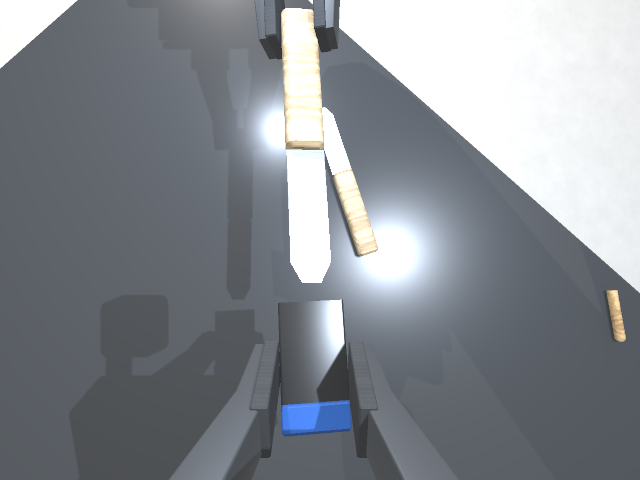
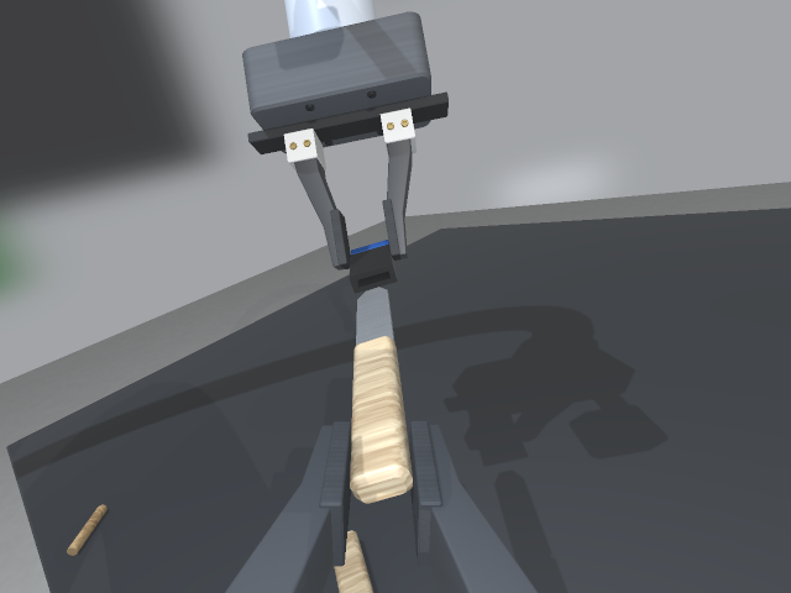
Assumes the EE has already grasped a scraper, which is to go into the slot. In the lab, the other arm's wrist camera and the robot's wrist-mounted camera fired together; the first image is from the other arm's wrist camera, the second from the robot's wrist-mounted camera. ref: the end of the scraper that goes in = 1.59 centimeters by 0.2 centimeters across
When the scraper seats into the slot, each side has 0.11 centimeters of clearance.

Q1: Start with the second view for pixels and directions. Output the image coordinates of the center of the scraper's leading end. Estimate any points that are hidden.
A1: (372, 289)

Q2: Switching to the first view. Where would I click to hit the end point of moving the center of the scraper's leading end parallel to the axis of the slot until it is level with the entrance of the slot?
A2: (312, 301)

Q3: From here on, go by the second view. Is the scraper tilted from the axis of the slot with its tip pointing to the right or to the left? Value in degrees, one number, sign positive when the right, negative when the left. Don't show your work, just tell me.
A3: 0

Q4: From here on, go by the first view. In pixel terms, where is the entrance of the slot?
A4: (309, 301)

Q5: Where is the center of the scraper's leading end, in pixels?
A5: (311, 282)

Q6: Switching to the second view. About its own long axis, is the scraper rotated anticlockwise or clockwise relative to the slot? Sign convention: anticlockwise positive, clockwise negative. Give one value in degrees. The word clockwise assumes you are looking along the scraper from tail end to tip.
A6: 3

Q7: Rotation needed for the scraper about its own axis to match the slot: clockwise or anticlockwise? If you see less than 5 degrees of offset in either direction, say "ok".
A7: ok

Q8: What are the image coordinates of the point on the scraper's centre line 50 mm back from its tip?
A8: (374, 340)

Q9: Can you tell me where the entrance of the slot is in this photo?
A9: (373, 279)

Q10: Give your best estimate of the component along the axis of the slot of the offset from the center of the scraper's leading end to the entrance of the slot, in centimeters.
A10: 0.74 cm

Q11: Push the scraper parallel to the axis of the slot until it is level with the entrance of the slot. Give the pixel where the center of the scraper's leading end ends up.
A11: (372, 284)

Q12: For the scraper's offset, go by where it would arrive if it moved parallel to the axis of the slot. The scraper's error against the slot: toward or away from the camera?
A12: Away

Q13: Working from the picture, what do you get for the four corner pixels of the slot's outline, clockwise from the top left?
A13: (355, 280), (388, 271), (390, 278), (358, 287)

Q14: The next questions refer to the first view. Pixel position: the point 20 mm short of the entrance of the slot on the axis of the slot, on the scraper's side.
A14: (307, 249)

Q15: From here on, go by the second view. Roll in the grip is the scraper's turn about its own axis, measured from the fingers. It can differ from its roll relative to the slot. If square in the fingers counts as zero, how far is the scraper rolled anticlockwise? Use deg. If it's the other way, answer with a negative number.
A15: 19

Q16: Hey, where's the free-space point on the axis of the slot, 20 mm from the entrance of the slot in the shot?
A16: (374, 295)

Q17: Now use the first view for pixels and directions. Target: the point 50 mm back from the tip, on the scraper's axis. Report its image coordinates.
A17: (305, 163)

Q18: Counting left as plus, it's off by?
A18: -1.1 mm

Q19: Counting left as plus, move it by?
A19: 1.1 mm

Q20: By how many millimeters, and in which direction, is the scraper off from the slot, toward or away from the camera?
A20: 2.6 mm away from the camera
